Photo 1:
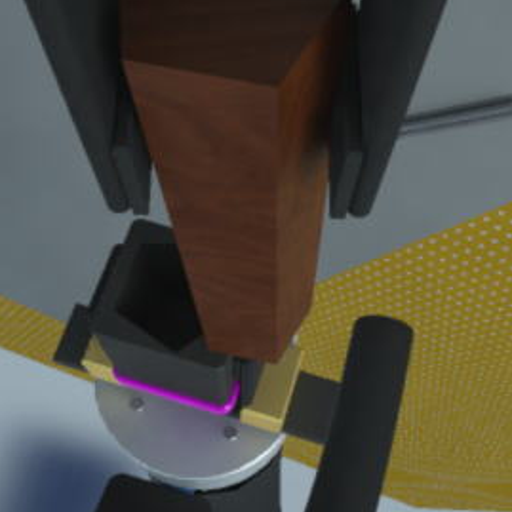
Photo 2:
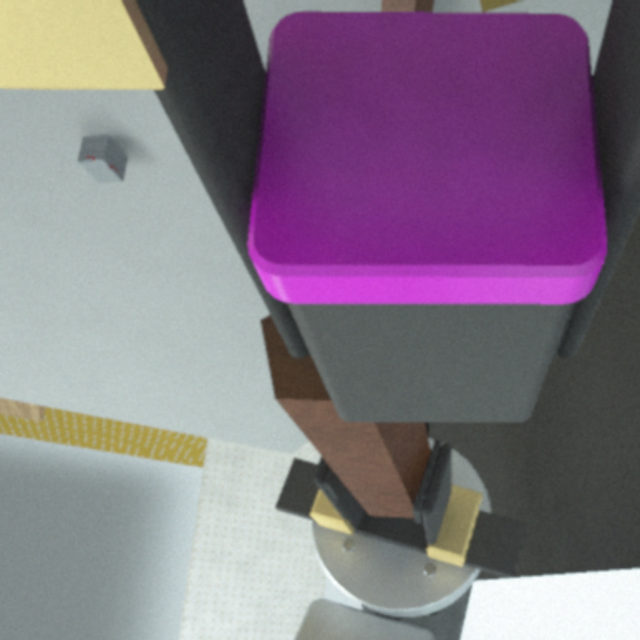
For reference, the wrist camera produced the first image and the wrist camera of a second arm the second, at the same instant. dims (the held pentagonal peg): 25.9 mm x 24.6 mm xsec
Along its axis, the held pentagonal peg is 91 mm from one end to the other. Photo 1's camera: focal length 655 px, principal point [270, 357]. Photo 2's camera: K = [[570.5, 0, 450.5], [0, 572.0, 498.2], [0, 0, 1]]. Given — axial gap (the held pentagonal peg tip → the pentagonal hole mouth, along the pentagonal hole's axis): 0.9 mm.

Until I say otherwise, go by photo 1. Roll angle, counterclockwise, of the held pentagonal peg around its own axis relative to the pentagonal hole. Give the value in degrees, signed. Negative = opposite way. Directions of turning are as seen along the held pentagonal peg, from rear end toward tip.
22
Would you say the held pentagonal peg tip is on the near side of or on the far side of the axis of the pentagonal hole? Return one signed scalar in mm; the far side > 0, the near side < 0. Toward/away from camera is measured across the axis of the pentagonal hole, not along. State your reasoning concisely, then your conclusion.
Photo 1: tip at [253, 314], pentagonal hole at [176, 291]
Photo 2: tip at [327, 343], pentagonal hole at [435, 339]
Let g be the gap along the axis, d the offset away from photo 1's camera, and s the offset to the right in photo 1
s ≈ 17.6 mm
In photo 1 it looks -9.1 mm out along the axis: 0.4 g + 0.91 d - 0.13 s = -9.1
In photo 2 it looks 0.2 mm out along the axis: 0.51 g - 0.78 d - 0.37 s = 0.2
Solving: g = 1.0 mm, d = -7.9 mm
=> -7.9
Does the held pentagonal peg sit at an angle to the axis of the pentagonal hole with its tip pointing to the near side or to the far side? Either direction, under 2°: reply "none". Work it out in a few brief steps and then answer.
Tip at [253, 314]
50 mm back along its center line: [243, 199]
If it were straight, that would be at [260, 205]
The difference has a component of 7.0 px to the far side
At about 5.46 px/mm, that's 7.0 / 5.46 = 1.3 mm
Its rear end leans asin(1.3 / 50) = 1° that way, so its tip points to the near side
=> none
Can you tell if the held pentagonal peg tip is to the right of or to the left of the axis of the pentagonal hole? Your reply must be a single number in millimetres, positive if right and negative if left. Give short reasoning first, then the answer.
Tip at [253, 314], pentagonal hole at [176, 291]
Gap along the axis ≈ 0.9 mm
Pushed straight in, it lands at [253, 315]
Its miss has a component of 74.2 px right
Scale that way ≈ 4.22 px/mm
Offset = 74.2 / 4.22 = 17.6 mm
=> 17.6
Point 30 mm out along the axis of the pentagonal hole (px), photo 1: [162, 231]
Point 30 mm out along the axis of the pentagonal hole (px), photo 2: [437, 408]
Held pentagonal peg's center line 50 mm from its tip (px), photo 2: [375, 441]
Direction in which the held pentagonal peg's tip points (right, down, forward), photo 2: [-0.05, -0.25, -0.97]
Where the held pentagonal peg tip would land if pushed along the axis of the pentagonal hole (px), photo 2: [326, 340]
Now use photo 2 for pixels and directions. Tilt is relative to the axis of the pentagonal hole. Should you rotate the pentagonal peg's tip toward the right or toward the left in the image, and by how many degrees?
Toward the right, 3°
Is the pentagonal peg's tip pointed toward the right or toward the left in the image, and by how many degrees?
Toward the left, 3°
